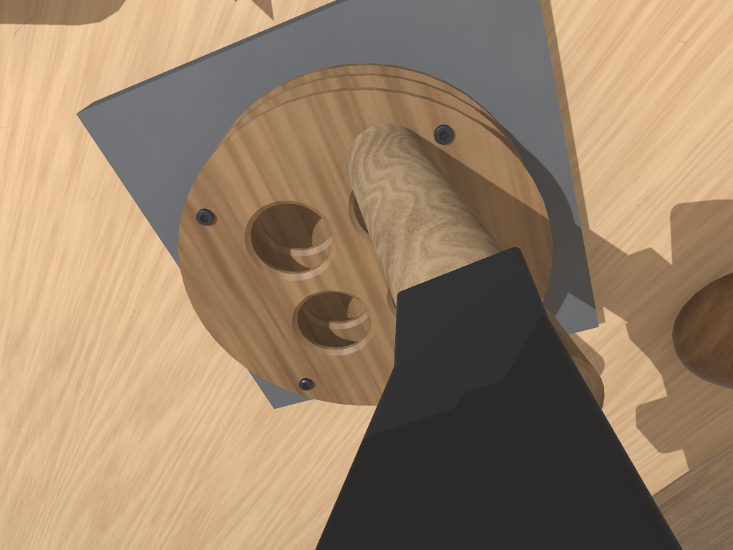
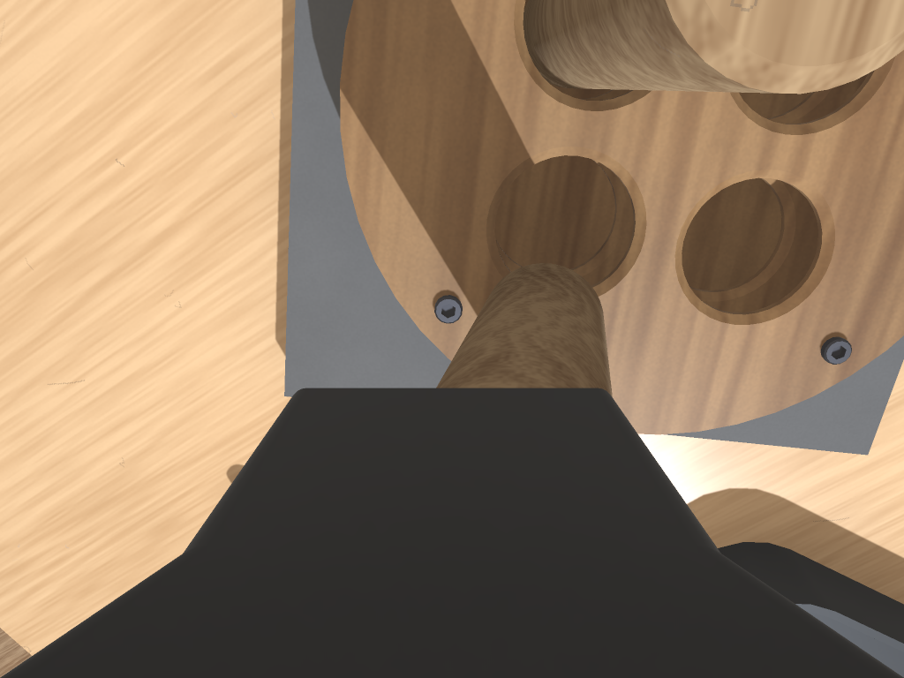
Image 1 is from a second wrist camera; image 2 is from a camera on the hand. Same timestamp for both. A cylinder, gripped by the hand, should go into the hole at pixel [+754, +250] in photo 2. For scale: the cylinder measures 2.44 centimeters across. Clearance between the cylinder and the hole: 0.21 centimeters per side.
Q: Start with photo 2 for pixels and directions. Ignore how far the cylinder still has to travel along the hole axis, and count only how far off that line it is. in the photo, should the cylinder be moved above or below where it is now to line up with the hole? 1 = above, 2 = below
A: 1
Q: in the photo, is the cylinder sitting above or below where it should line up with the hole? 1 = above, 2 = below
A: 2
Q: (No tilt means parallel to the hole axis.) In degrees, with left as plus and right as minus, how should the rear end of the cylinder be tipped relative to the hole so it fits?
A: -11°
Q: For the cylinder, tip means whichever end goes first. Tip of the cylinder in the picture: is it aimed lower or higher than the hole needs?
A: lower
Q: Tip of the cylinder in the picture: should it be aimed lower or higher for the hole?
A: higher
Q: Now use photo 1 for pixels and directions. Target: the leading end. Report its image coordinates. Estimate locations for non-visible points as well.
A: (383, 160)
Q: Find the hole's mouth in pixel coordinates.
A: (290, 242)
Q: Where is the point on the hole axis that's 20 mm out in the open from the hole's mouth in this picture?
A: (282, 274)
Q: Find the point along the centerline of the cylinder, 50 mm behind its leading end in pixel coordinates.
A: (425, 235)
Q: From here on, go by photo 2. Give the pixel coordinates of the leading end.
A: (543, 319)
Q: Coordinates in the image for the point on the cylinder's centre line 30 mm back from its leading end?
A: (533, 367)
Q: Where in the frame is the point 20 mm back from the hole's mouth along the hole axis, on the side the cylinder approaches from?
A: (802, 276)
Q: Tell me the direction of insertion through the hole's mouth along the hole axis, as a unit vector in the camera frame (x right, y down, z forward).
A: [0.00, -0.35, 0.94]
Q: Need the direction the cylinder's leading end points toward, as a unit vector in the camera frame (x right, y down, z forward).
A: [0.18, -0.29, 0.94]
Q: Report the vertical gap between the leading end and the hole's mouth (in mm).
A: 3.0 mm
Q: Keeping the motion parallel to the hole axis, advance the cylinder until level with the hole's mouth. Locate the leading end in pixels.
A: (541, 315)
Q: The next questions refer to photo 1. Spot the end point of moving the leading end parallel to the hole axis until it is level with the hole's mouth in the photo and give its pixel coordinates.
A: (383, 156)
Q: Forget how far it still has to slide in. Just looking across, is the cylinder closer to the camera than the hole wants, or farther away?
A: closer
